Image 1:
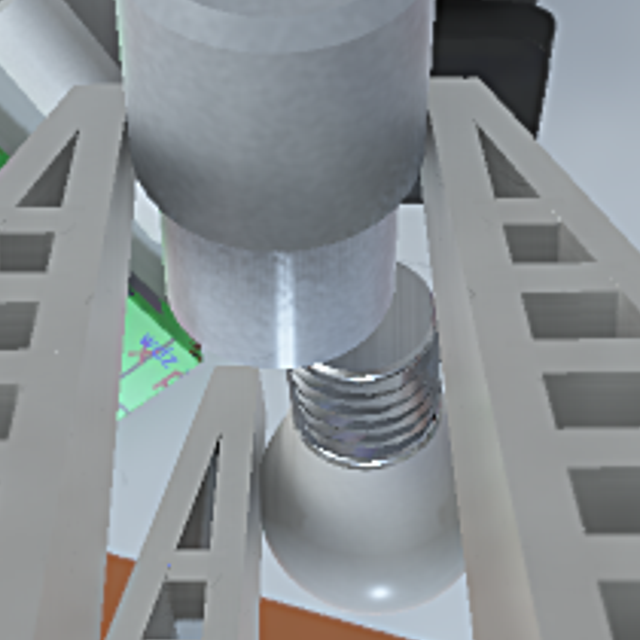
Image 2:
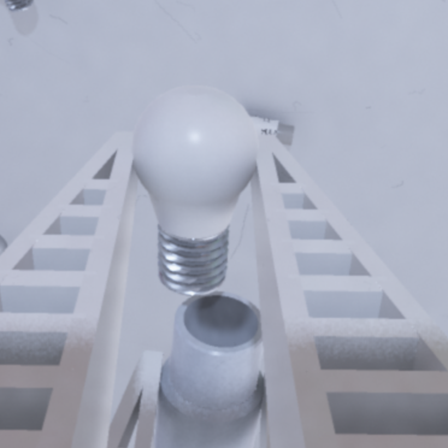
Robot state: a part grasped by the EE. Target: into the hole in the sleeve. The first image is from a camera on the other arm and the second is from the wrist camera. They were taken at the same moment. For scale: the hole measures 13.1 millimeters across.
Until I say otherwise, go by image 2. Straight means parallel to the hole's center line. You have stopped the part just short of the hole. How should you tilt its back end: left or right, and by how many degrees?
Right, 4.2°
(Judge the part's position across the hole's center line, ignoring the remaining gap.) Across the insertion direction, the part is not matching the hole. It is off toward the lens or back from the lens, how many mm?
Back from the lens, 2.4 mm.
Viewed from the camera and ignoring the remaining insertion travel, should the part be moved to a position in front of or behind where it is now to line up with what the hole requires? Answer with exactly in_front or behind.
in_front
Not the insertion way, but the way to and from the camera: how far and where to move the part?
2.4 mm closer to the camera
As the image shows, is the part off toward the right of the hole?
No
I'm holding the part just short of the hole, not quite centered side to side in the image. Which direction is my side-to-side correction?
Rightward.
